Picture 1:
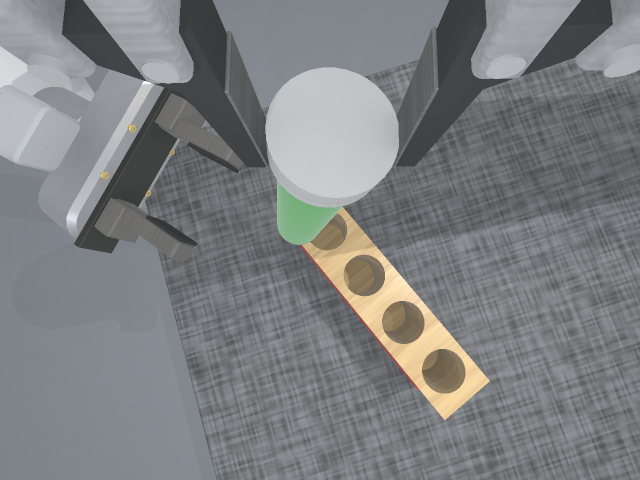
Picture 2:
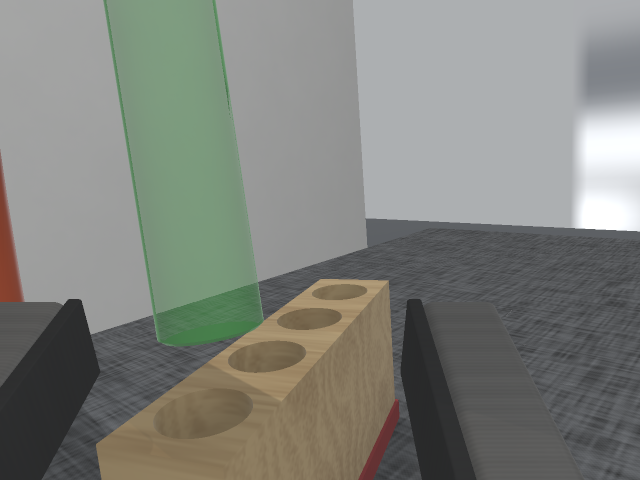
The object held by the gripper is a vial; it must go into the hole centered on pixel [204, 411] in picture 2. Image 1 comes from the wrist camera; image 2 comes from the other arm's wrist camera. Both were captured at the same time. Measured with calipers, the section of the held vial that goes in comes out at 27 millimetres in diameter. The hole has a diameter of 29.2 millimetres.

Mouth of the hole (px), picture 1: (326, 230)
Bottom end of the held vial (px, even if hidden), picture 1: (298, 223)
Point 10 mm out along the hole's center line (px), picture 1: (326, 227)
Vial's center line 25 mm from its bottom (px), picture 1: (301, 216)
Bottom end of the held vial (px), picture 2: (212, 332)
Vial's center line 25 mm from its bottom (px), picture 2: (197, 236)
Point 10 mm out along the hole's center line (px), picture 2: (200, 380)
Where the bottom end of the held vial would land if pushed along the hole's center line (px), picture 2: (224, 437)
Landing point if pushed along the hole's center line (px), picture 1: (302, 230)
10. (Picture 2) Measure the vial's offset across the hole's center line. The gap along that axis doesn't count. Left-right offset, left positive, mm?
-4.7 mm
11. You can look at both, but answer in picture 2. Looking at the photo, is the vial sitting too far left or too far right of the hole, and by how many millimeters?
Too far right, 4.7 mm
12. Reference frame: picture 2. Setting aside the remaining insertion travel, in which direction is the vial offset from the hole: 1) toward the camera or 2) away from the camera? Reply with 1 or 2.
1
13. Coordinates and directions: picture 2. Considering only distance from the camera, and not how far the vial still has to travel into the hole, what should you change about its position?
Move it farther from the camera
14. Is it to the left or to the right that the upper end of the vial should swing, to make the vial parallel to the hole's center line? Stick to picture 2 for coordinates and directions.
Right
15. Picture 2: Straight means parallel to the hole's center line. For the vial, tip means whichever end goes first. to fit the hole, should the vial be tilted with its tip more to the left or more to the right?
left
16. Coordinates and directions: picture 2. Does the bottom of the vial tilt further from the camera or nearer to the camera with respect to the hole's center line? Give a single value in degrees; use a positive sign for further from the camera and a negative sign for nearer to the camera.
-9
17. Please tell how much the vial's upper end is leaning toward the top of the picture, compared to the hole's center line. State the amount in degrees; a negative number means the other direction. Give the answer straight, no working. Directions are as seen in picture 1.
0
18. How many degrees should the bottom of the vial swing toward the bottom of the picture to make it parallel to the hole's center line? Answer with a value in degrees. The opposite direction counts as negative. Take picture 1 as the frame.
0
